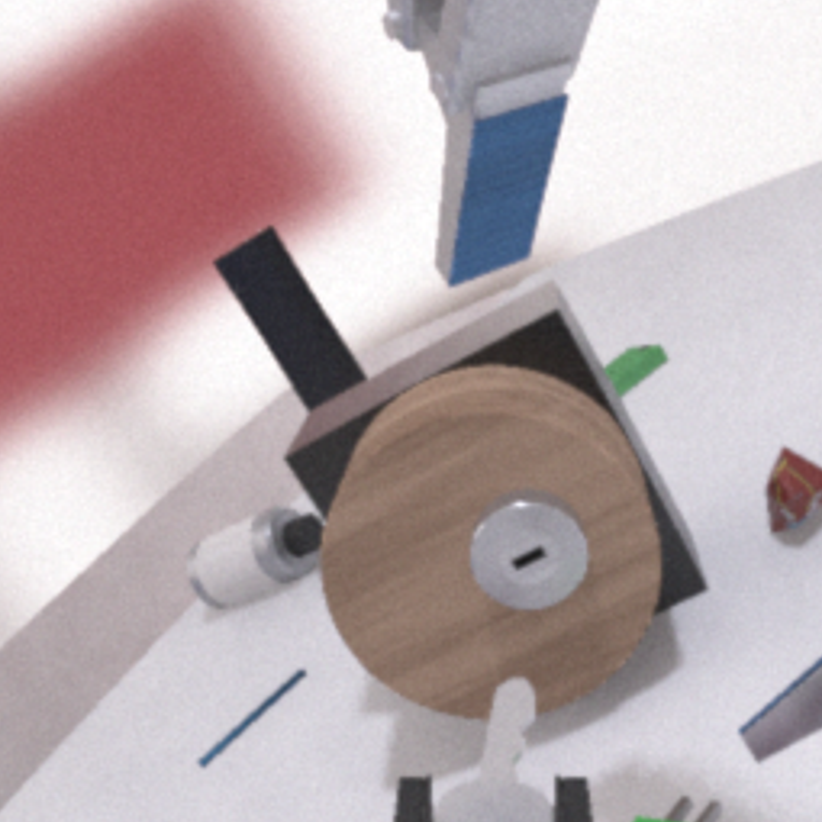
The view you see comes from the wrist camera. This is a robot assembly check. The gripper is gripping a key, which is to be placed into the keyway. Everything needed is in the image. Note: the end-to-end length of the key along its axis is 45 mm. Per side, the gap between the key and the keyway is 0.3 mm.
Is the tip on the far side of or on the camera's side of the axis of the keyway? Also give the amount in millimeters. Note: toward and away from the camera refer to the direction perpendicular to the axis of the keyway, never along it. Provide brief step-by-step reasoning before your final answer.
Tip at [519, 683], keyway at [528, 558]
Gap along the axis ≈ 59.4 mm
Pushed straight in, it lands at [521, 550]
Its miss has a component of 7.9 px towards the camera
Scale that way ≈ 4.09 px/mm
Offset = 7.9 / 4.09 = 1.9 mm
Final answer: camera's side, 1.9 mm
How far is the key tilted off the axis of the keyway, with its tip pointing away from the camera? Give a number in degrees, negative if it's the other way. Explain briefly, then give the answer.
If it were straight, the key would be seen about 30° from end-on
It's seen about 39° from end-on
Its rear end leans 39 - 30 = 9° away from the camera, so its tip points towards the camera
Final answer: -9
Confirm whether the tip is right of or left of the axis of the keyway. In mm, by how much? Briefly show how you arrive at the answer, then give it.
Tip at [519, 683], keyway at [528, 558]
Gap along the axis ≈ 59.4 mm
Pushed straight in, it lands at [521, 550]
Its miss has a component of 7.6 px left
Scale that way ≈ 4.48 px/mm
Offset = 7.6 / 4.48 = 1.7 mm
Final answer: left, 1.7 mm
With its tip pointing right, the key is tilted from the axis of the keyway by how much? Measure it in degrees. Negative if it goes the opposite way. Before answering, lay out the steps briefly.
Tip at [519, 683]
30 mm back along its center line: [498, 801]
If it were straight, that would be at [517, 779]
The difference has a component of 19.5 px left
At about 6.33 px/mm, that's 19.5 / 6.33 = 3.1 mm
Its rear end leans asin(3.1 / 30) = 6° that way, so its tip points right
Final answer: +6
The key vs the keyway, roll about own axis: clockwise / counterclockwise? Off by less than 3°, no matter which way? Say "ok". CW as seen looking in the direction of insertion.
clockwise
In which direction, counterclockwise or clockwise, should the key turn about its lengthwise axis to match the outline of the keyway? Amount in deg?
counterclockwise, 29°
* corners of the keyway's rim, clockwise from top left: [509, 560], [541, 544], [547, 555], [516, 571]
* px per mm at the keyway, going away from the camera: 4.1
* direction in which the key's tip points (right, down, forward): [0.13, -0.61, 0.78]
